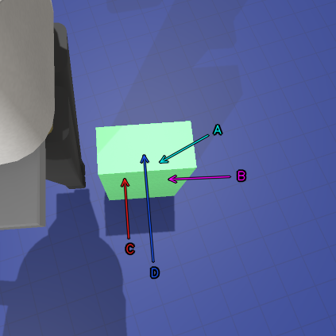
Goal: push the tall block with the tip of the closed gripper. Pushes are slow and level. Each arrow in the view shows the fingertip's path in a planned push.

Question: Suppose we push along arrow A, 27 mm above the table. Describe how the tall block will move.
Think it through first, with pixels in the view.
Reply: The push goes from (208, 135) to (160, 162).
In the view, it goes mostly left.
The center of mass is at (142, 168). Projected to the push's height, it's at (141, 172).
The push's line passes through the center of mass.
Pushing left, through the center of mass, slides it with almost no turn.
Answer: It slides along with almost no turn.
